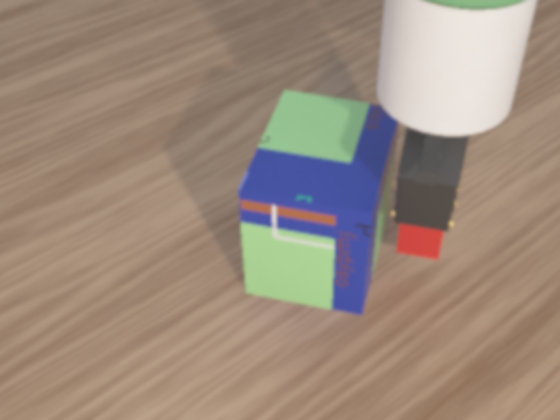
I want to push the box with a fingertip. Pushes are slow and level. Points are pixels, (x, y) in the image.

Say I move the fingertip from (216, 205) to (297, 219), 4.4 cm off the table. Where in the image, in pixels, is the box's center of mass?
(322, 201)

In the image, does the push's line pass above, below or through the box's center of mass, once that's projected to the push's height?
Below it

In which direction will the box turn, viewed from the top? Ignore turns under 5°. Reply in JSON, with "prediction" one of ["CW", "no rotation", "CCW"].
{"prediction": "CCW"}
